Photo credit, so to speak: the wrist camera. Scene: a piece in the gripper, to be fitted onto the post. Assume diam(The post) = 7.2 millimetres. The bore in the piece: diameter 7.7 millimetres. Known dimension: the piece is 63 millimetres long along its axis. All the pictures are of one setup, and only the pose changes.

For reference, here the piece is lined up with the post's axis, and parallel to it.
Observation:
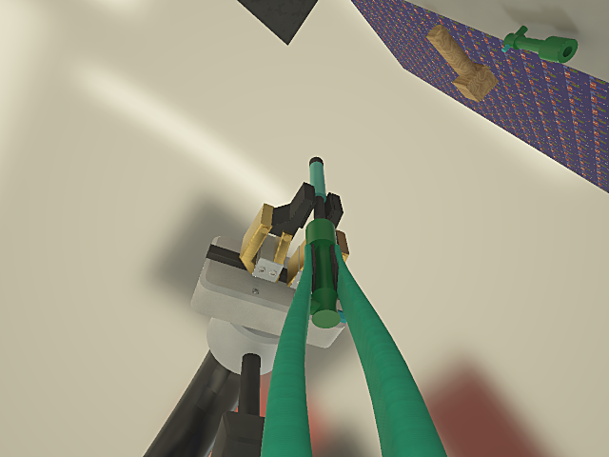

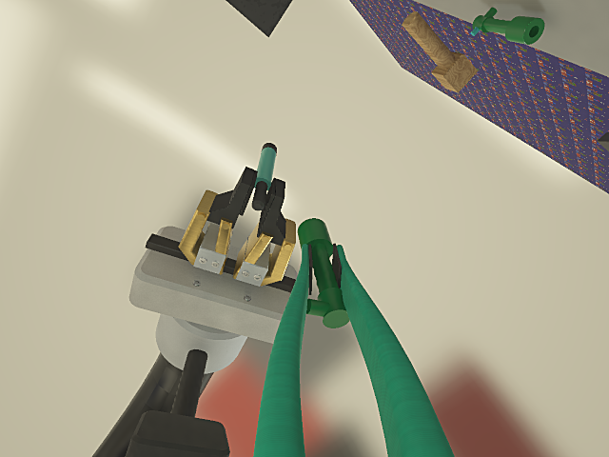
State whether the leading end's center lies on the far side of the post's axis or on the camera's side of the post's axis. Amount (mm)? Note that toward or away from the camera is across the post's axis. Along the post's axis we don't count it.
far side, 10.9 mm

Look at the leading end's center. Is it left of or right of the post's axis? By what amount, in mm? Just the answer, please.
right, 32.0 mm

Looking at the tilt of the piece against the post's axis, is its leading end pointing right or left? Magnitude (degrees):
left, 8.7°

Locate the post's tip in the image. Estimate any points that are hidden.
(257, 207)

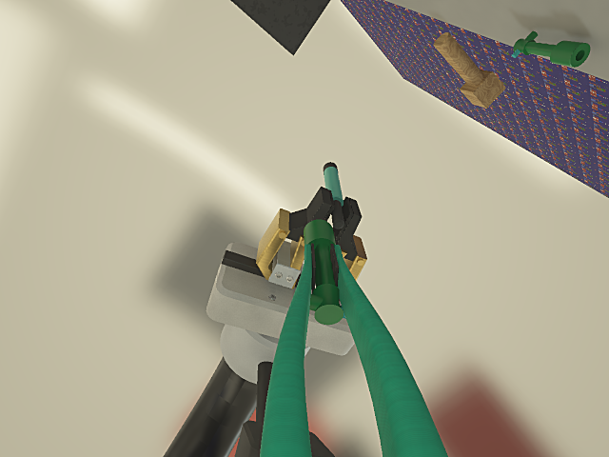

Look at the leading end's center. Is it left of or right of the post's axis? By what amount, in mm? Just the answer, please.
left, 12.3 mm

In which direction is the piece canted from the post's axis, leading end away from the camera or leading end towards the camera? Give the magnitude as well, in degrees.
away, 1.6°

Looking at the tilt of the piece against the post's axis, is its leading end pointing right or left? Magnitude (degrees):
left, 2.3°

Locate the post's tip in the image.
(338, 225)

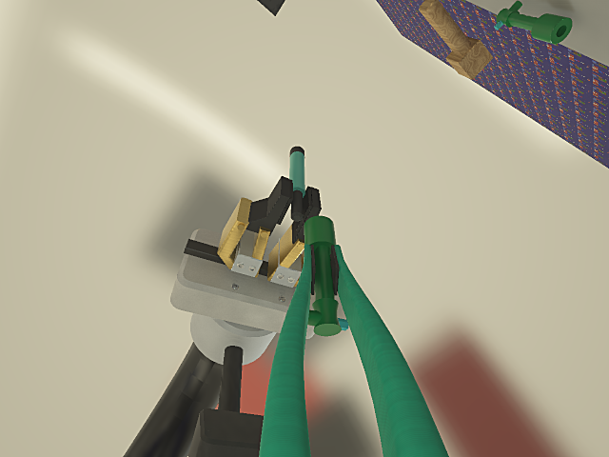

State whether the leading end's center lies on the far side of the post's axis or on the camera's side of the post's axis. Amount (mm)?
far side, 0.7 mm

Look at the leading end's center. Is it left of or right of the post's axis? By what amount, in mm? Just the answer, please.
right, 12.6 mm

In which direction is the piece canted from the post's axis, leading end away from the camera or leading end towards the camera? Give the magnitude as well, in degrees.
towards, 5.8°

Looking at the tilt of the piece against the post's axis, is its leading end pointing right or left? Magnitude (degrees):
left, 0.8°

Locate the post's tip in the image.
(296, 218)
